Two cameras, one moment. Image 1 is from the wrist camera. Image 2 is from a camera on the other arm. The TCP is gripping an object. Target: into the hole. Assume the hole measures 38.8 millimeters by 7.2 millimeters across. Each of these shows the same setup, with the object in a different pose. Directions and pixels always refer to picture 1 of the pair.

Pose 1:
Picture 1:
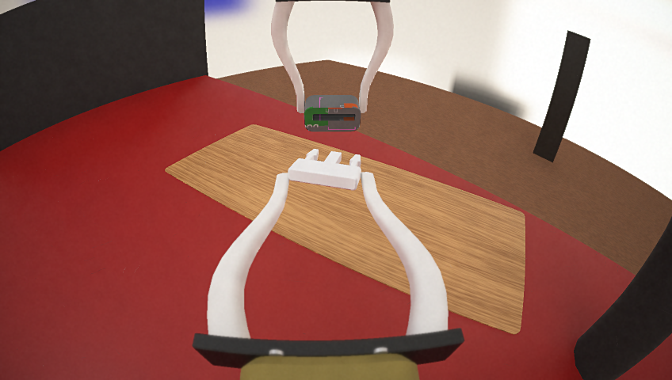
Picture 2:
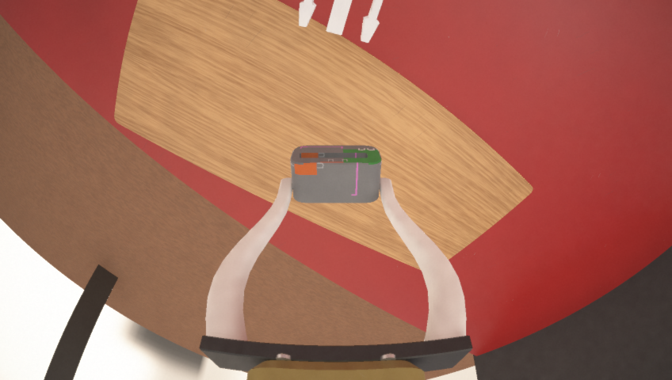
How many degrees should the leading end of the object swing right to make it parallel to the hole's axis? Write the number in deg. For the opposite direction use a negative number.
-13
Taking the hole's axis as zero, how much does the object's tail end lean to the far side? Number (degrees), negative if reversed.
-18
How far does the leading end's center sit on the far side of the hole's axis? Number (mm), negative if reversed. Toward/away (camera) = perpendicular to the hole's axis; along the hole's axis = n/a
-7
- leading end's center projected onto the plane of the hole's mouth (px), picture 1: (333, 110)

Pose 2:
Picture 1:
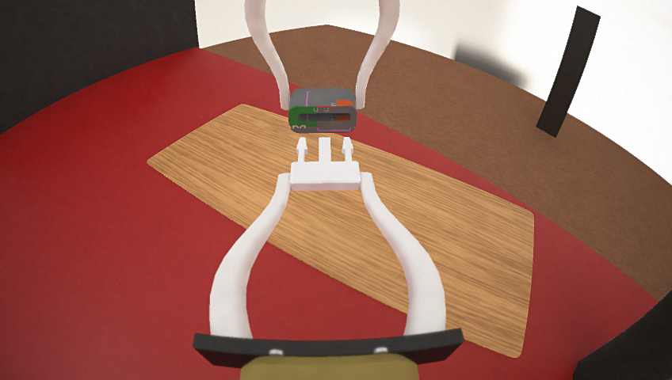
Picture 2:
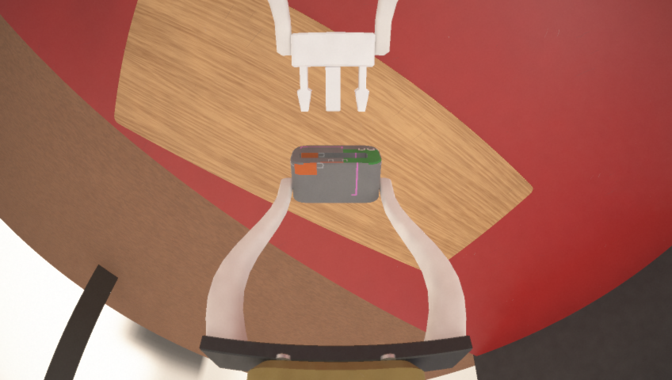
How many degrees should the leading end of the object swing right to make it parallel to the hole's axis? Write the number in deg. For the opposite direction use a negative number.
0
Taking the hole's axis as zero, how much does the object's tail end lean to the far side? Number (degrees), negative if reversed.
0
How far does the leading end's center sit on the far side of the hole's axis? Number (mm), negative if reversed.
0
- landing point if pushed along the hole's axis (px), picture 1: (324, 117)
